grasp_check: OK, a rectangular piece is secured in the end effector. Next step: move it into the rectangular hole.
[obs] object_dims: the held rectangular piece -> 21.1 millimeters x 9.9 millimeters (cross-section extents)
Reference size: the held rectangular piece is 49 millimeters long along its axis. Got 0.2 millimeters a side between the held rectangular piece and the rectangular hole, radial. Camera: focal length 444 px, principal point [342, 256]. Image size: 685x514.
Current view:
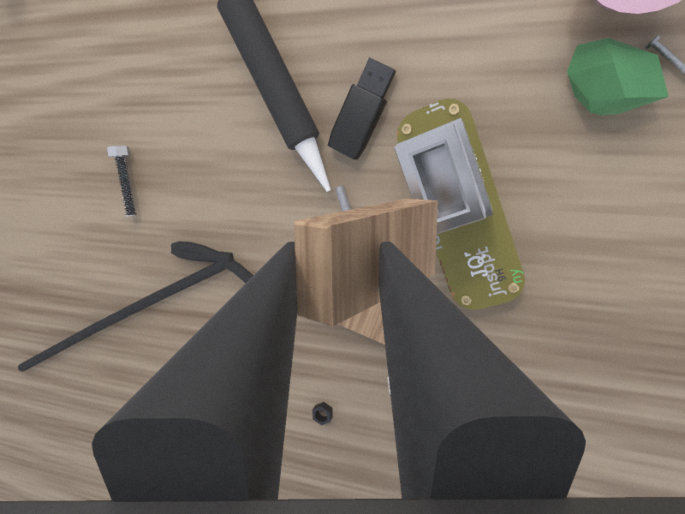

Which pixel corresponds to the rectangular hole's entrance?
[438, 182]
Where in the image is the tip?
[421, 235]
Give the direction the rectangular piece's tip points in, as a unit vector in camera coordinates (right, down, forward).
[0.60, -0.20, 0.77]
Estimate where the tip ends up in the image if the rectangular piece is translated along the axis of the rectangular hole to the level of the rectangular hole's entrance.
[427, 227]
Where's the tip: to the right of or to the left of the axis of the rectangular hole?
Left
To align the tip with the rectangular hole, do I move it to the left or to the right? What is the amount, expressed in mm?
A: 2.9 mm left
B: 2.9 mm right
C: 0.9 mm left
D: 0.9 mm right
B
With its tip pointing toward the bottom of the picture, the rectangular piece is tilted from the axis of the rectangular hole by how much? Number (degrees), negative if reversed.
-1
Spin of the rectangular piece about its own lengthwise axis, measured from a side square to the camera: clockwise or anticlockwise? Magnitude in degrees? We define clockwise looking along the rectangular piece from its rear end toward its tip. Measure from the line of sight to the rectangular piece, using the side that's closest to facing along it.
24 degrees clockwise
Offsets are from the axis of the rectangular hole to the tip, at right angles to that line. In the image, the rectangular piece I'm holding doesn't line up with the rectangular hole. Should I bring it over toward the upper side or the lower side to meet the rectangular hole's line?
upper
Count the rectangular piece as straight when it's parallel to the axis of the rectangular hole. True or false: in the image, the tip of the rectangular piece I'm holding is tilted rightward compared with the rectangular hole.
True
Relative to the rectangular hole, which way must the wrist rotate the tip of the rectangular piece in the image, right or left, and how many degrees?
Left, 20 degrees
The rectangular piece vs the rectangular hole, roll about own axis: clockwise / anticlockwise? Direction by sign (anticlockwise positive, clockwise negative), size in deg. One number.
-21
